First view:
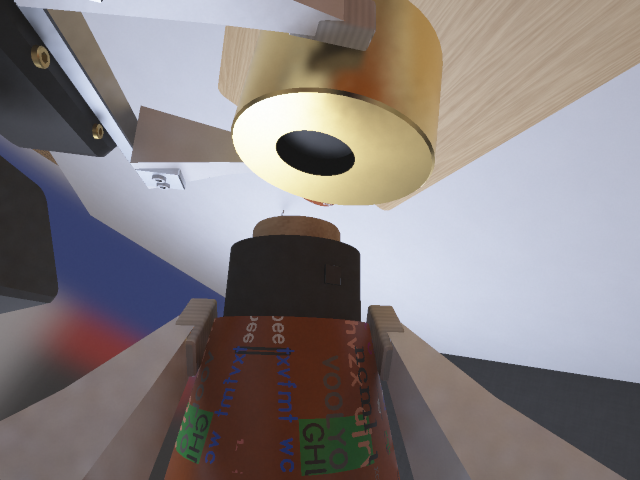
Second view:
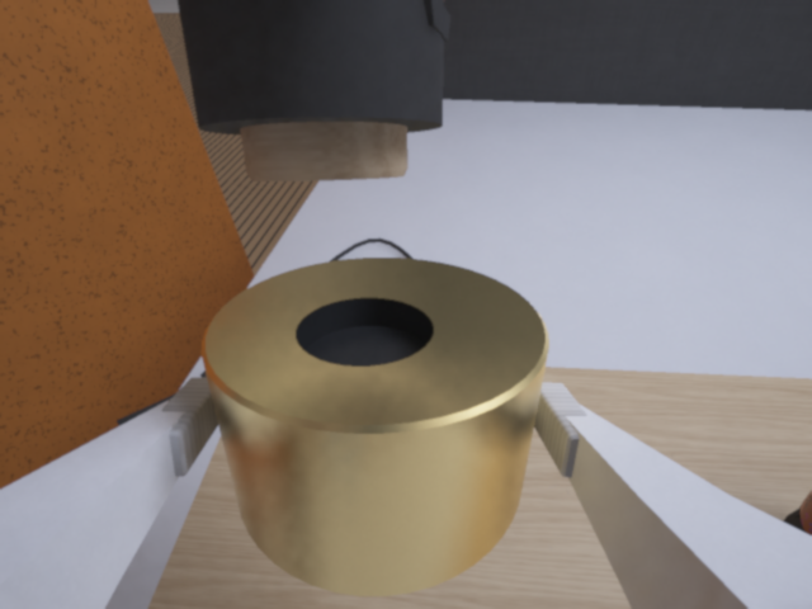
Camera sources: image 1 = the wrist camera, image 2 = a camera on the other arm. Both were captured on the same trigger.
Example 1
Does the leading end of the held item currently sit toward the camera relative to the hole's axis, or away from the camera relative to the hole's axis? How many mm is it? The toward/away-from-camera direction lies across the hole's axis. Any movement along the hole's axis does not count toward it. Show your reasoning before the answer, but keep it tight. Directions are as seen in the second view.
The second view: tip at [330, 178], hole at [365, 327]
The first view: tip at [297, 230], hole at [315, 155]
Let g be the gap along the axis, d the offset away from the second view's camera, and s the offset to the right in the second view
s ≈ -4.7 mm
In the second view it looks 23.5 mm out along the axis: 0.87 g + 0.49 d + 0.02 s = 23.5
In the first view it looks -0.6 mm across the axis (right is positive): 1.0 d - 0.02 s = -0.6
Solving: g = 27.5 mm, d = -0.7 mm
Answer: 0.7 mm toward

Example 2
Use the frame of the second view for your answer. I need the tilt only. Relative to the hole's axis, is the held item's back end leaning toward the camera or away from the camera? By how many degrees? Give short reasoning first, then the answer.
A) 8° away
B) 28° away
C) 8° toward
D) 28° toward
If it were straight, the held item would be seen about 80° from end-on
It's seen about 88° from end-on
Its back end leans 88 - 80 = 8° away from the camera, so its tip points toward the camera
Answer: A

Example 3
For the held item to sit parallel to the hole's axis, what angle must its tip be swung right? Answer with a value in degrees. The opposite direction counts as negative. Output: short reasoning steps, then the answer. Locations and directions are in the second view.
Tip at [330, 178]
20 mm back along its center line: [318, 30]
If it were straight, that would be at [319, 25]
The difference has a component of 2.1 px left
At about 7.36 px/mm, that's 2.1 / 7.36 = 0.3 mm
Its back end leans asin(0.3 / 20) = 1° that way, so its tip points right
Answer: -1

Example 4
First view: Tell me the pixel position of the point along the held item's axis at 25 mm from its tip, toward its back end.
[292, 321]

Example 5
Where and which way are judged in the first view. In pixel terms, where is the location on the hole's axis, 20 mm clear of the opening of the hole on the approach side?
[303, 212]

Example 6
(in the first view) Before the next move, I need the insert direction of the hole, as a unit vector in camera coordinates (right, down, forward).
[0.17, -0.94, 0.30]

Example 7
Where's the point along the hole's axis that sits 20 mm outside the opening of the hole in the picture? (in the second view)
[361, 222]

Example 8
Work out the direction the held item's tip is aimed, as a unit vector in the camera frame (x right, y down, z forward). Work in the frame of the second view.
[0.02, 0.95, 0.32]

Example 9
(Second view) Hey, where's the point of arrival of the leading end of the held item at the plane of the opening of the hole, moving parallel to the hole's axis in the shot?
[340, 330]

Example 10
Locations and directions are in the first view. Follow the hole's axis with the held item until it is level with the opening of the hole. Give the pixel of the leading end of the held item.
[314, 147]
